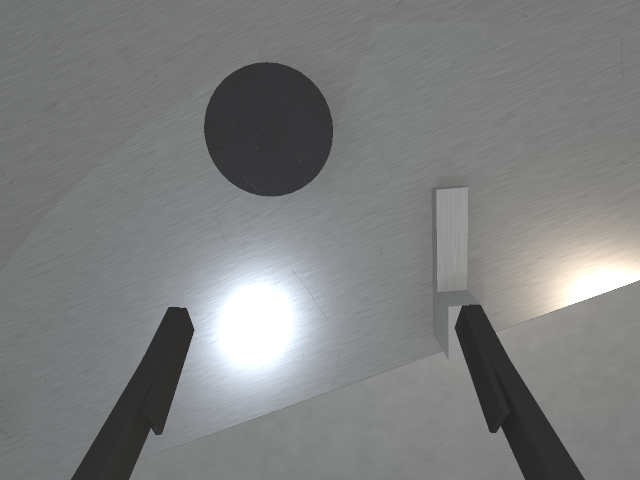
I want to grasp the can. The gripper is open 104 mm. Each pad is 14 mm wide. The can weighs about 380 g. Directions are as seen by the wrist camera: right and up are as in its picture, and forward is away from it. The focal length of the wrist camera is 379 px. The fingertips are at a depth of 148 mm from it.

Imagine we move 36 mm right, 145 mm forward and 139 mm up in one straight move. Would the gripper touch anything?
Yes
